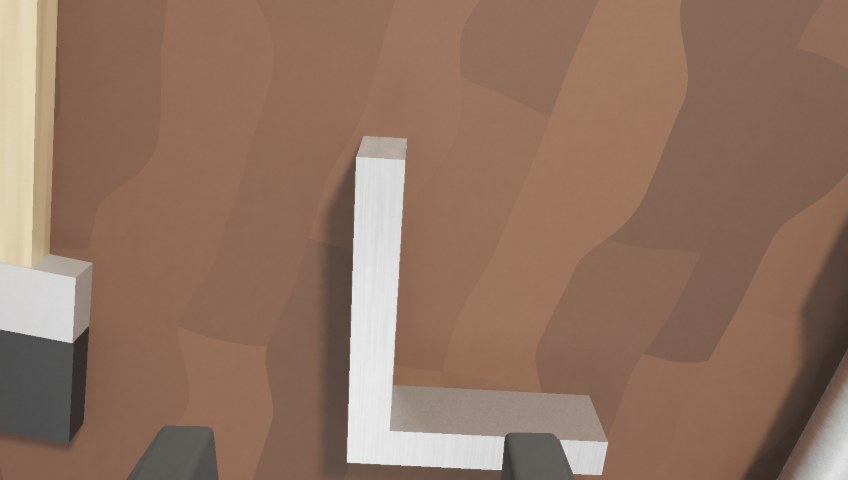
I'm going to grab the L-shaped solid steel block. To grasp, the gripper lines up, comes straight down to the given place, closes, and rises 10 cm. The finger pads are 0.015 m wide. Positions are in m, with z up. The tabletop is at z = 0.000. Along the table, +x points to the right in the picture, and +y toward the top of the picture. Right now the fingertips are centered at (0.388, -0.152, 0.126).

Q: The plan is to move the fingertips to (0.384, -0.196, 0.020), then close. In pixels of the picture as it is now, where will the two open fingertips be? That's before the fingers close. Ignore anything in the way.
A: (307, 362) and (451, 365)

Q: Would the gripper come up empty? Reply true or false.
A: false
